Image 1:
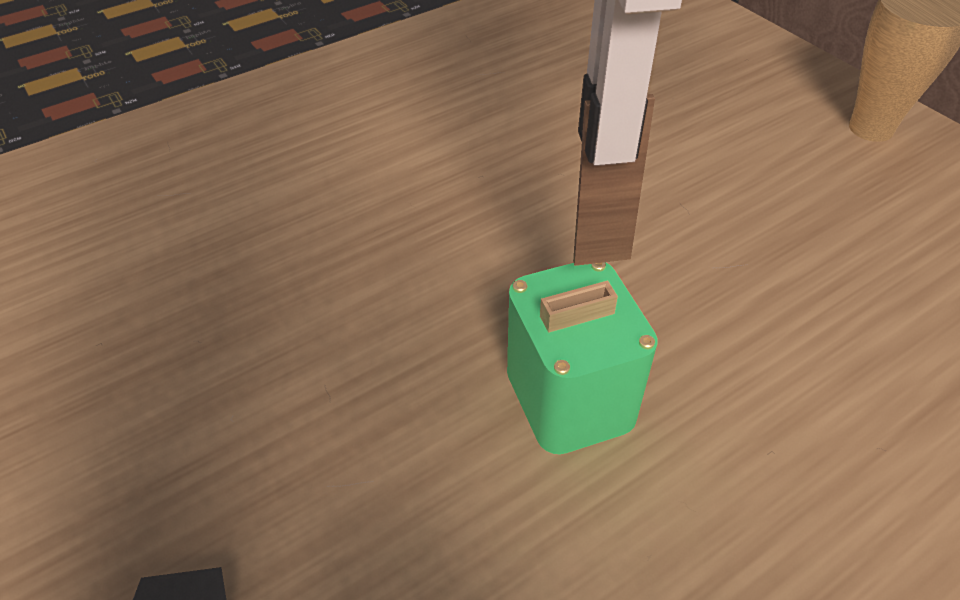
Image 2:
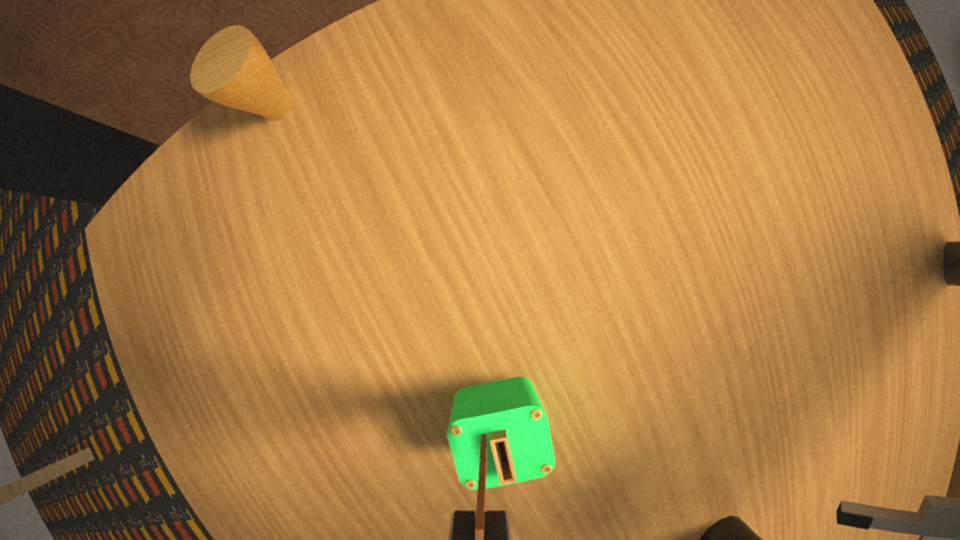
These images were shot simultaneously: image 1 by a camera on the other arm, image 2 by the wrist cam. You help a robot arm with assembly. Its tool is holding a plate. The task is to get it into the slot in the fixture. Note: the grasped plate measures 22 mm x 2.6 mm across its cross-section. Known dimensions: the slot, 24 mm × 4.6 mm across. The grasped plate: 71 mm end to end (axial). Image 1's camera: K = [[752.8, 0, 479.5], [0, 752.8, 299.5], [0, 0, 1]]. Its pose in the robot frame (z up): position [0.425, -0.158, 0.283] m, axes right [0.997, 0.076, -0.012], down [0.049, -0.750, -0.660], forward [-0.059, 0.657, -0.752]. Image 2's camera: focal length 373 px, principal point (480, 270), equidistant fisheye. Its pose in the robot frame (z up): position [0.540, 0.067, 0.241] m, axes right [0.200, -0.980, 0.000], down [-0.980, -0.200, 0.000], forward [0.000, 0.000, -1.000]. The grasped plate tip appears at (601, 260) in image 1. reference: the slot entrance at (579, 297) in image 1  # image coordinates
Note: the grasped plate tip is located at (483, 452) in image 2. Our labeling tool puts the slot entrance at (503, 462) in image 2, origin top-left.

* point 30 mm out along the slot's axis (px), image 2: (507, 493)
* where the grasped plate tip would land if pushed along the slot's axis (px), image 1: (599, 275)
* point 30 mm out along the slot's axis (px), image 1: (586, 241)
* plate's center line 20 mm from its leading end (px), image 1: (606, 221)
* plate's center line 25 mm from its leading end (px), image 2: (482, 480)
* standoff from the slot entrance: 8.5 mm
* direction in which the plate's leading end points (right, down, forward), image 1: [0.04, 0.68, 0.73]
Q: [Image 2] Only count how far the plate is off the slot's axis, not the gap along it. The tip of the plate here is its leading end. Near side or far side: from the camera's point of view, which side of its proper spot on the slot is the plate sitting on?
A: Near side
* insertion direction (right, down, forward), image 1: [0.01, 0.66, 0.75]
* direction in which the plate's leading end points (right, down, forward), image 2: [0.03, -0.02, 1.00]
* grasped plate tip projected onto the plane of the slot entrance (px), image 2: (483, 445)
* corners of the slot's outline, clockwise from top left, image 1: (548, 301), (605, 285), (610, 293), (552, 309)
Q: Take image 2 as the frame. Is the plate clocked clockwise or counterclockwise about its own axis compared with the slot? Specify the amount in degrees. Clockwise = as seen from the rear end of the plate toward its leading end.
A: 12° clockwise
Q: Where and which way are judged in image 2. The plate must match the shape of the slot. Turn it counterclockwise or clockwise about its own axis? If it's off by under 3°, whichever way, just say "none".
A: counterclockwise
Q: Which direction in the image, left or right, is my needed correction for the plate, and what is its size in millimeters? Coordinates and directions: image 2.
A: Right, 9.4 mm
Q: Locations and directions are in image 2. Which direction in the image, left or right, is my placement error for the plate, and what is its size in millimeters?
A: Left, 9.4 mm
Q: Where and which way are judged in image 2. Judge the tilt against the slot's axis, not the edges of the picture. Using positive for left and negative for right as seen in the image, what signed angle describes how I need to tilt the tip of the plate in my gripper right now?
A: 2°
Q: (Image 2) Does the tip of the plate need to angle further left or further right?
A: Further left
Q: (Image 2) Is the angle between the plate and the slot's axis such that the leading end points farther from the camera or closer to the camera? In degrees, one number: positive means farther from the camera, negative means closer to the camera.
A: -1
